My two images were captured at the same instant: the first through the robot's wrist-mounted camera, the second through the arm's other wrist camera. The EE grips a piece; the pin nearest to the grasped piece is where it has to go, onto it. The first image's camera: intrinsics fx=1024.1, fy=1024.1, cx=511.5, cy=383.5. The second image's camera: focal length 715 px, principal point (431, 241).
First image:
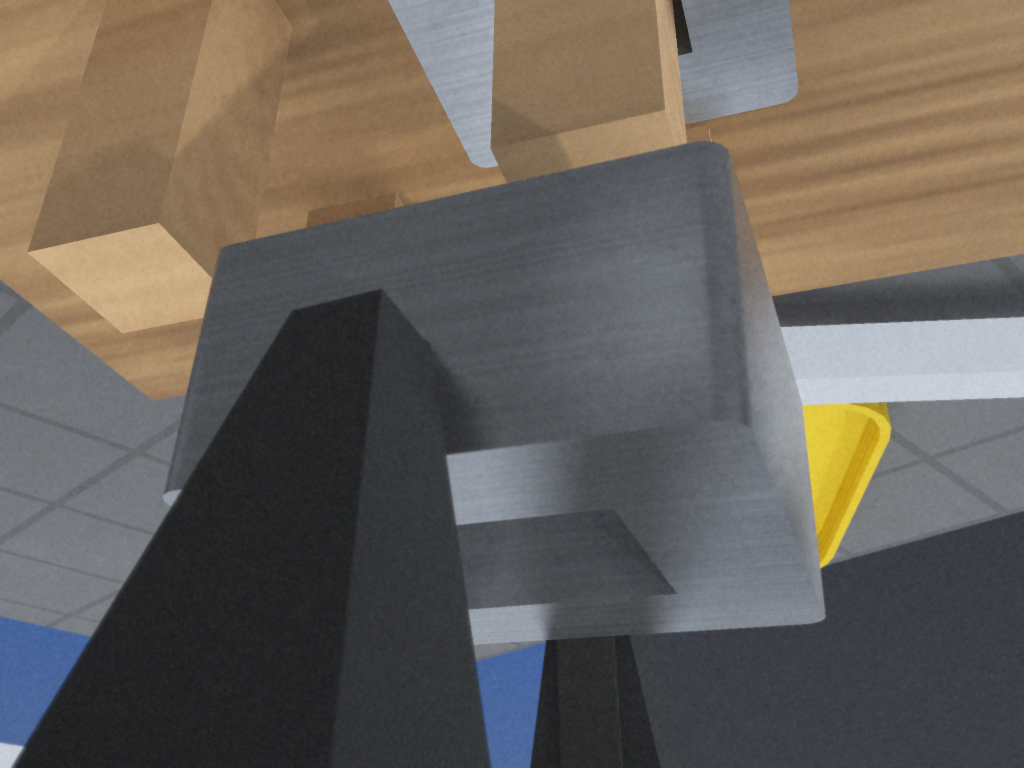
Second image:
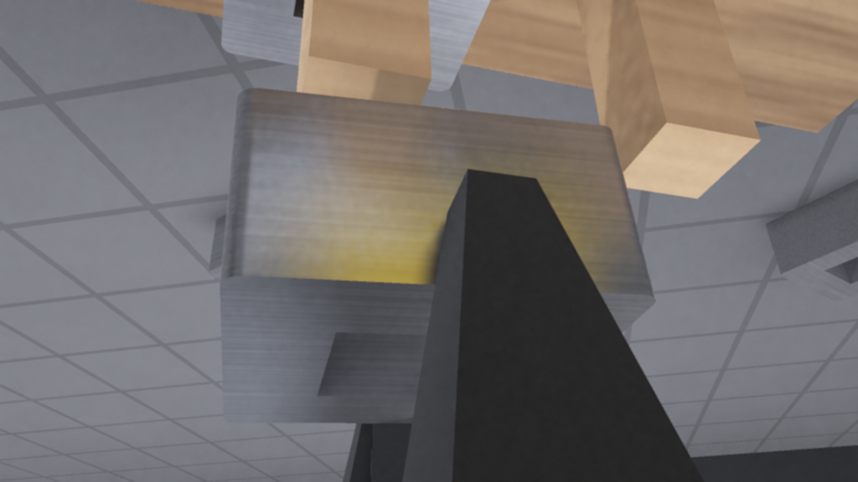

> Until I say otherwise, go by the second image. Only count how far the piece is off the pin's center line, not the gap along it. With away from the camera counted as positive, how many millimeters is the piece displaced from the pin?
1.4 mm

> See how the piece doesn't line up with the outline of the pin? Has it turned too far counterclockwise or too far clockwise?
counterclockwise

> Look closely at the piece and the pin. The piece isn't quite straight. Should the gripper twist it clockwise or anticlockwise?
clockwise

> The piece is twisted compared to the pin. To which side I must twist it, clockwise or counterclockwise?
Clockwise

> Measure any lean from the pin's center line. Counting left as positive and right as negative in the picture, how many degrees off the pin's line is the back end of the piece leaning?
-2°

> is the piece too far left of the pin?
no
